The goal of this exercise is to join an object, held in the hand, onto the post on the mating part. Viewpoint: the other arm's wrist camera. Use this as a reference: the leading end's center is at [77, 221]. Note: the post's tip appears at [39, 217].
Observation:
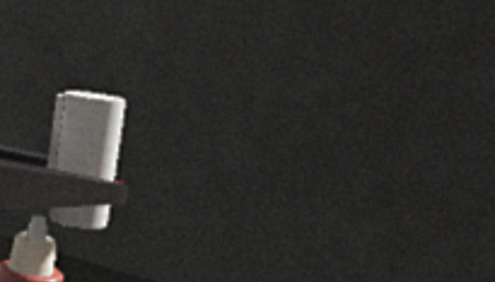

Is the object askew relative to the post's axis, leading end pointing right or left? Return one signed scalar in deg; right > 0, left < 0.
+1
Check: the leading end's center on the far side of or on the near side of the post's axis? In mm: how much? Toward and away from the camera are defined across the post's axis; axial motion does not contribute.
Hard to tell from this view: probably between 12.0 mm to the near side and 5.0 mm to the far side. A closer look or another angle would help.
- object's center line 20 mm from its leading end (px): [86, 159]
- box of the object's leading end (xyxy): [48, 213, 105, 229]
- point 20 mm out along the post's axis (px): [49, 156]
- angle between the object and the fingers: 90°
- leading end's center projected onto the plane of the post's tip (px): [76, 225]
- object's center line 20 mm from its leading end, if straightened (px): [88, 159]
